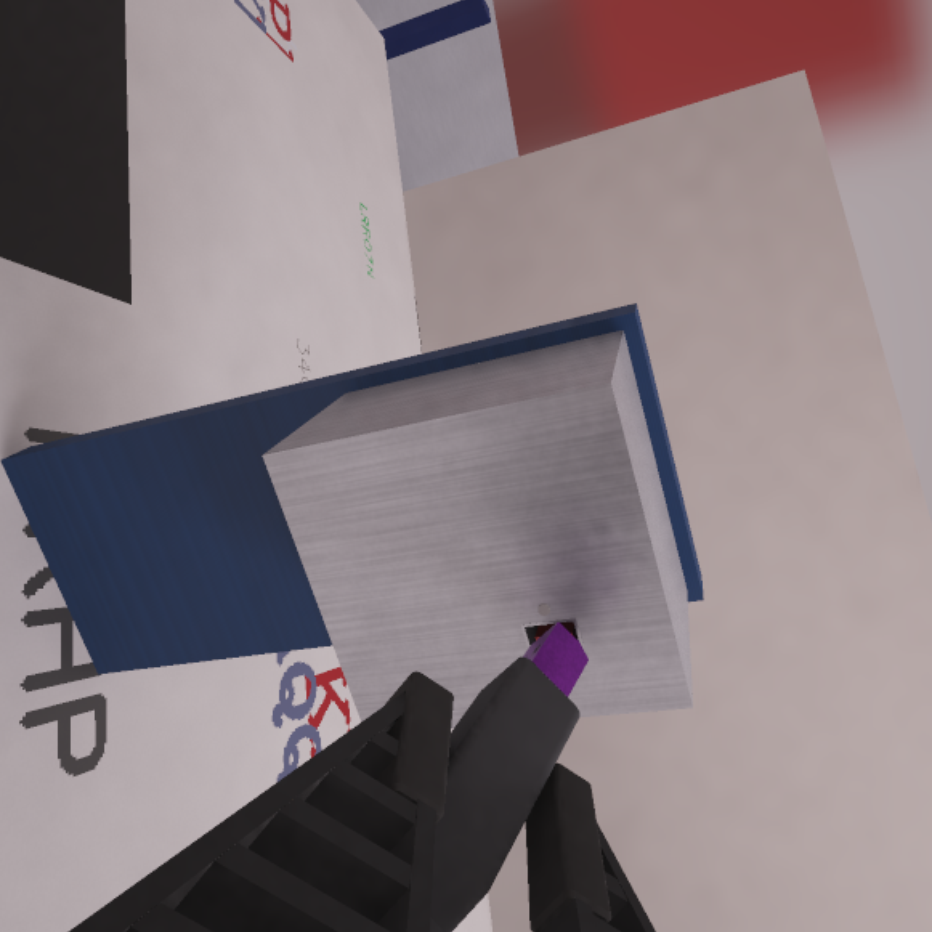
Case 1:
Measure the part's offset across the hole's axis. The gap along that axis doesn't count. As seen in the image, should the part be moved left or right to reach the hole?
Left

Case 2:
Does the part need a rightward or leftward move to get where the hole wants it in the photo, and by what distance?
Leftward, 1.3 mm

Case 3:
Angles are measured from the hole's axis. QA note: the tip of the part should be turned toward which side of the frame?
Left

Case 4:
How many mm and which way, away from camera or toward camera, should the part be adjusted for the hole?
3.1 mm away from the camera.

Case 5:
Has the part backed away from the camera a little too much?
No

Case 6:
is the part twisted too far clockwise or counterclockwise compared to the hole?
counterclockwise

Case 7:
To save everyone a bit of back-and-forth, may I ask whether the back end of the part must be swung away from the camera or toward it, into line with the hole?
Toward

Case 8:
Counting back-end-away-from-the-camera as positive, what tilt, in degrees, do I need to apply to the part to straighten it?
-5 degrees
